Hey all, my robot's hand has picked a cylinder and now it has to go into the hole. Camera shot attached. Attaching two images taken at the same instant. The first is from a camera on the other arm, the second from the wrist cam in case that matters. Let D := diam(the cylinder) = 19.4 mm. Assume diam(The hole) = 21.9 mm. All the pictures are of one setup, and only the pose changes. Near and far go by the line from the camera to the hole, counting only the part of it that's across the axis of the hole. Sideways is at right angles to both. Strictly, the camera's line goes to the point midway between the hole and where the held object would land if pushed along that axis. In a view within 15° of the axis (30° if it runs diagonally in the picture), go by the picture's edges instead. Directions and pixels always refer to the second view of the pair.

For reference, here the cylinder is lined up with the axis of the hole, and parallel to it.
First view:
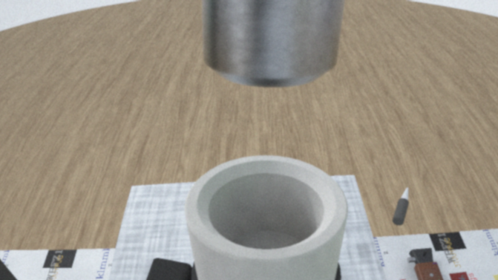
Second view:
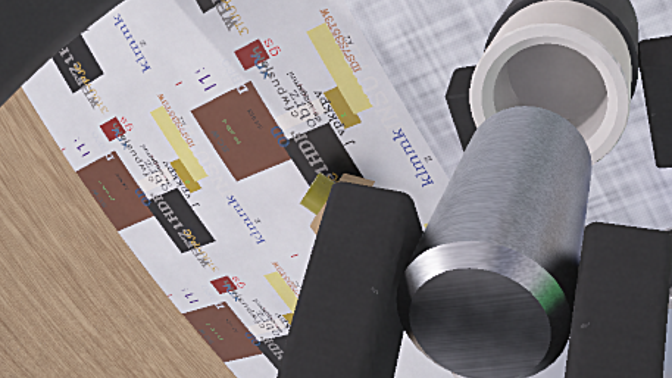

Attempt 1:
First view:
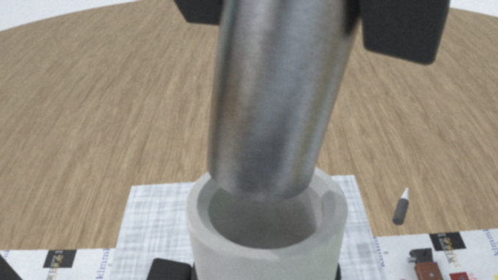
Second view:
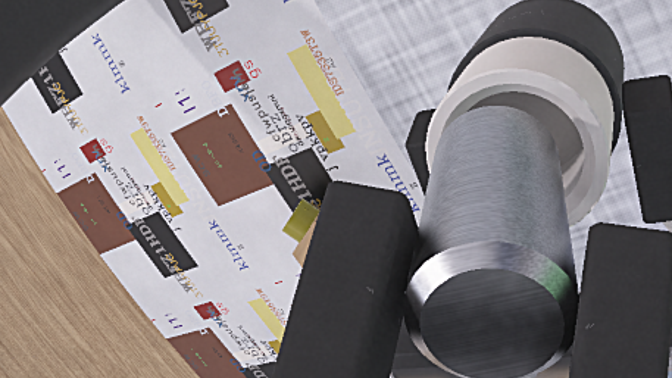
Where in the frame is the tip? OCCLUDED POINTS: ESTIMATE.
[497, 159]

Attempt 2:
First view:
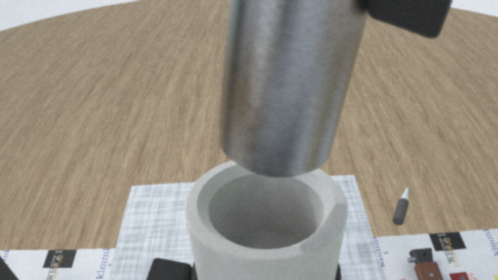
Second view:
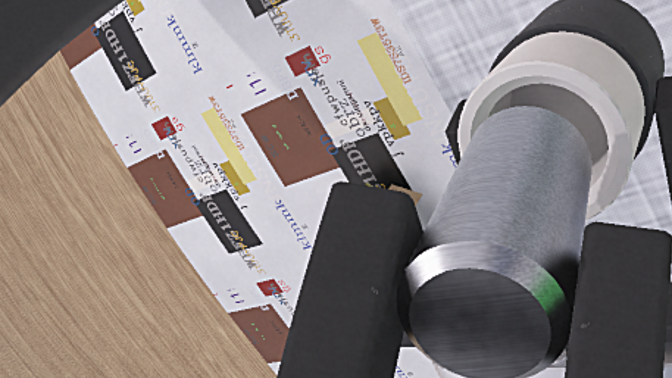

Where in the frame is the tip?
[530, 159]
